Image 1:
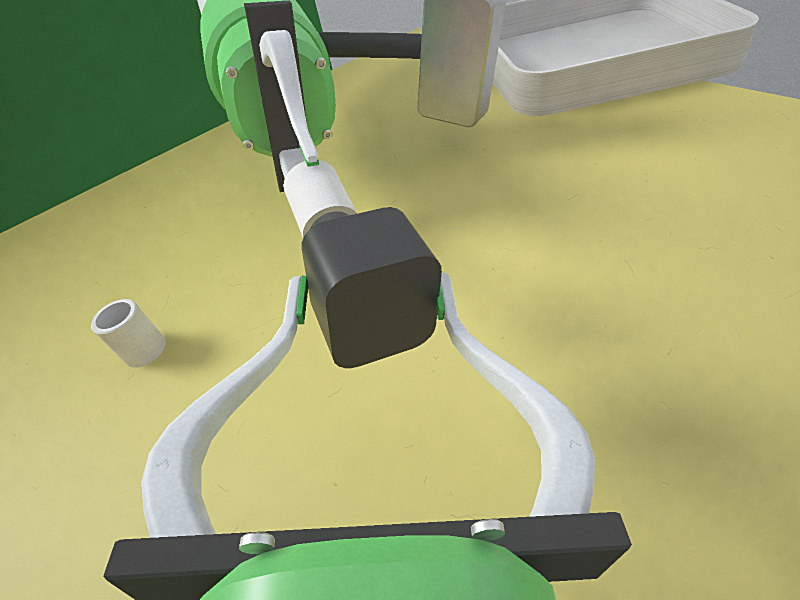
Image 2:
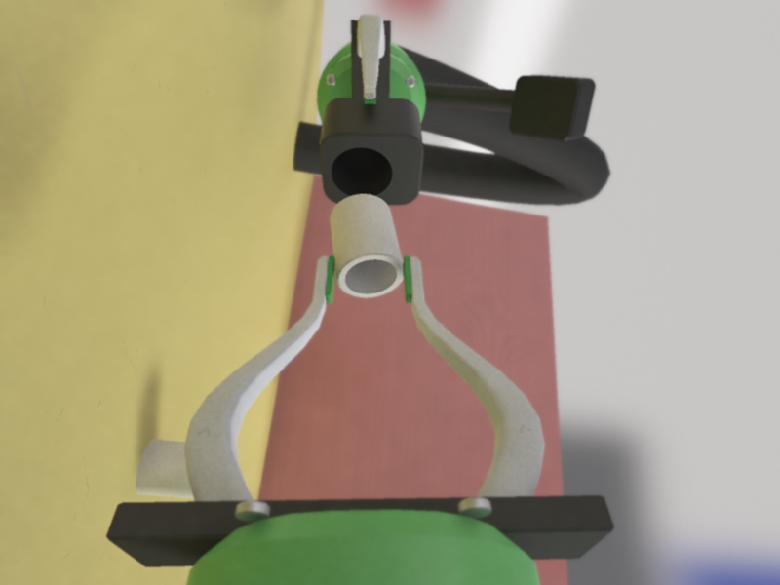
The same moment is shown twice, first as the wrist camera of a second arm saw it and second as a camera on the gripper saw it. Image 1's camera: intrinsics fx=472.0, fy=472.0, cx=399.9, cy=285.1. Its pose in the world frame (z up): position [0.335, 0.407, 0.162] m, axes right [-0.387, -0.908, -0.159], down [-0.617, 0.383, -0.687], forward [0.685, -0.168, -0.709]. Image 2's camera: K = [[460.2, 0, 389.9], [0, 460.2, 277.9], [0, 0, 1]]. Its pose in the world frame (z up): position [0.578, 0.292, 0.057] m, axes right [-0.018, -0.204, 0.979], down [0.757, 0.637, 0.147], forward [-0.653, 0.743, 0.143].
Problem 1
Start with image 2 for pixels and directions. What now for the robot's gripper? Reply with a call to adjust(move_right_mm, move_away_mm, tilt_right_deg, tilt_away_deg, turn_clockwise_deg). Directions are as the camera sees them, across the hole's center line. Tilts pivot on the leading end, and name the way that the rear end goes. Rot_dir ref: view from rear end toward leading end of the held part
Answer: adjust(0.0, -0.5, -8, 0, 0)

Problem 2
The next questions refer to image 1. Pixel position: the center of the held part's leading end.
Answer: (331, 229)

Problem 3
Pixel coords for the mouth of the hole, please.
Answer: (355, 271)

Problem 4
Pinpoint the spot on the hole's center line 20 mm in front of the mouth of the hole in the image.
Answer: (335, 233)

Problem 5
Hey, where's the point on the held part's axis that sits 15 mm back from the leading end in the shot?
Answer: (319, 200)

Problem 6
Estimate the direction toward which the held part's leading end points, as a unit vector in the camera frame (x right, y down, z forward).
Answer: [0.39, 0.74, -0.55]

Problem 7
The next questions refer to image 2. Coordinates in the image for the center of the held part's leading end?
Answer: (360, 218)

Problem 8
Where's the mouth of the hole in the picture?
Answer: (361, 173)

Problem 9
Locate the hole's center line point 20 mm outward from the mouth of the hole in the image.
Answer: (360, 211)

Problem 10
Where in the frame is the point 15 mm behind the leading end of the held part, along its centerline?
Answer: (366, 251)

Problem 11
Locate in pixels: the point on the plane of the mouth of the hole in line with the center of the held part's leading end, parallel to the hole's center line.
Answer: (361, 175)

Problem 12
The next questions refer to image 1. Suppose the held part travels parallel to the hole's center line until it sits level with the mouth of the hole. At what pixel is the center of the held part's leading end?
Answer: (354, 271)
